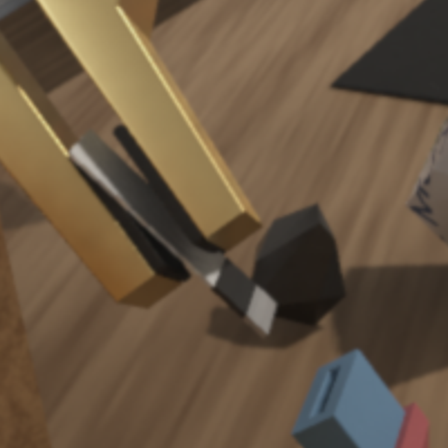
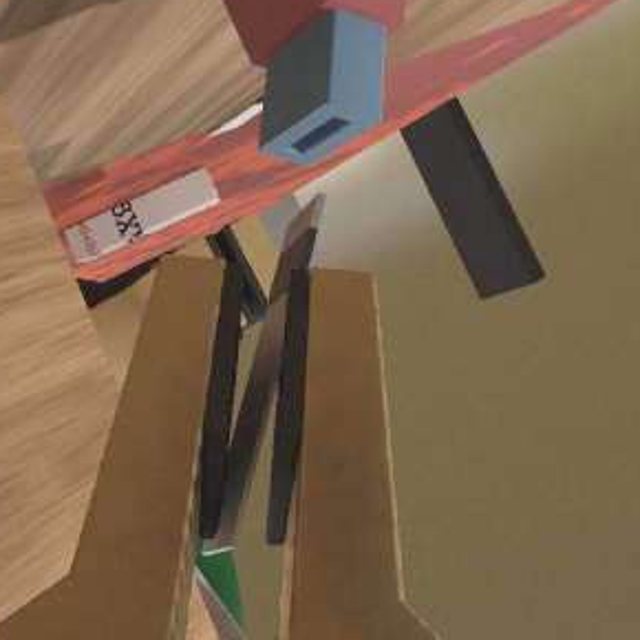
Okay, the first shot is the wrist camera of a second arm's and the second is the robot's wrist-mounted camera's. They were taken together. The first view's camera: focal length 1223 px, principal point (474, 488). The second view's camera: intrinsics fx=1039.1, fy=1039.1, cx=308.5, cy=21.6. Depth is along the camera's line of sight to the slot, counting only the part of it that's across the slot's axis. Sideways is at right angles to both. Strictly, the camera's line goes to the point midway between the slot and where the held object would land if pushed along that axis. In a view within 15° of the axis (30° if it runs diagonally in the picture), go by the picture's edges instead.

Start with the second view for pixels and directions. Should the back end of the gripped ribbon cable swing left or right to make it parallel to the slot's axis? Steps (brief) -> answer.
Tip at (306, 210)
30 mm back along its center line: (231, 495)
If it were straight, that would be at (281, 507)
The difference has a component of 49.9 px left
At about 10.5 px/mm, that's 49.9 / 10.5 = 4.8 mm
Its back end leans asin(4.8 / 30) = 9° that way, so its tip points right
Final answer: Right
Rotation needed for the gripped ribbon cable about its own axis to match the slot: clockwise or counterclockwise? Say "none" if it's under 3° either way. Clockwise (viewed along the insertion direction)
Clockwise
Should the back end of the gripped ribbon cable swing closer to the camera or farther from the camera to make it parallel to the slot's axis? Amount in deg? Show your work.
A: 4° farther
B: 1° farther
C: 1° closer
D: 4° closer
If it were straight, the gripped ribbon cable would be seen about 70° from end-on
It's seen about 66° from end-on
Its back end leans 70 - 66 = 4° closer to the camera, so its tip points farther from the camera
Final answer: A
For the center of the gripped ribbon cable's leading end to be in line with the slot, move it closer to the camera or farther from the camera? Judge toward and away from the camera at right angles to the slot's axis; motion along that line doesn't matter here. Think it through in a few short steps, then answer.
The second view: tip at (306, 210), slot at (316, 136)
The first view: tip at (270, 320), slot at (325, 390)
Let g be the gap along the axis, d the offset away from the second view's camera, and s the offset to the right in the second view
s ≈ -0.5 mm
In the second view it looks 8.1 mm out along the axis: 0.91 g + 0.41 d = 8.1
In the first view it looks 12.8 mm out along the axis: 0.94 g - 0.35 d - 0.02 s = 12.8
Solving: g = 11.5 mm, d = -5.7 mm
Final answer: Farther
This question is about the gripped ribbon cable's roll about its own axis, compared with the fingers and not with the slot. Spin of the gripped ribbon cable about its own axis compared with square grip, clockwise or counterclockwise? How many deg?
Clockwise, 15°
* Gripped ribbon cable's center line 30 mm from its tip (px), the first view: (107, 167)
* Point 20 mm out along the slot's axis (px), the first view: (241, 281)
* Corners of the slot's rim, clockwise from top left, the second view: (286, 150), (335, 118), (349, 122), (300, 154)
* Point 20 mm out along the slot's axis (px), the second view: (303, 301)
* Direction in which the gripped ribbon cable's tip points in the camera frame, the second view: [0.23, -0.80, 0.56]
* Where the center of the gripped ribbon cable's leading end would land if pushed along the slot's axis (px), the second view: (314, 116)
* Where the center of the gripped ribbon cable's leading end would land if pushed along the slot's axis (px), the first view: (316, 380)
